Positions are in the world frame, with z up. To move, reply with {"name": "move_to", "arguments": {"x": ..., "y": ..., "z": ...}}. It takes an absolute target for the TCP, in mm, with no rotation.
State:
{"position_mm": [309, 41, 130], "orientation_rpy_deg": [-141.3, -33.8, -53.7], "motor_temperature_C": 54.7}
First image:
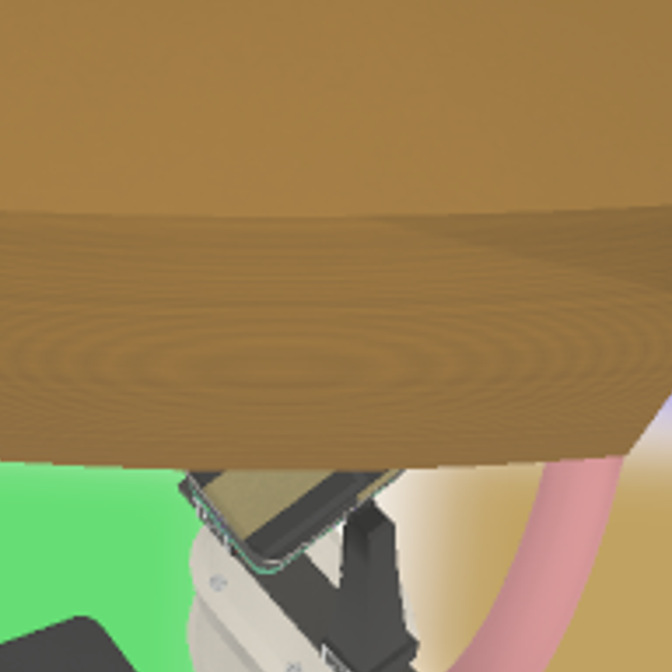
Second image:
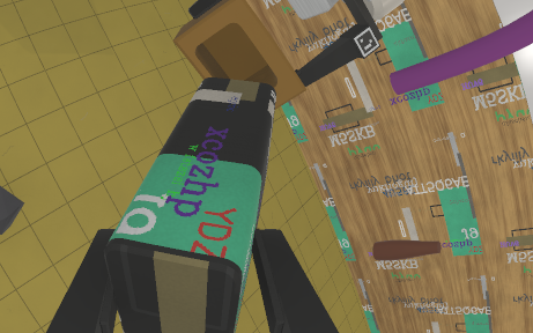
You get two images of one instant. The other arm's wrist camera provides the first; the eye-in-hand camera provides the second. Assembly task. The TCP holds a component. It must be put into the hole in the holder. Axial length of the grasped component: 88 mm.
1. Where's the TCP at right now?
[309, 41, 130]
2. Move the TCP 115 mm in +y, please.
{"name": "move_to", "arguments": {"x": 309, "y": 156, "z": 130}}
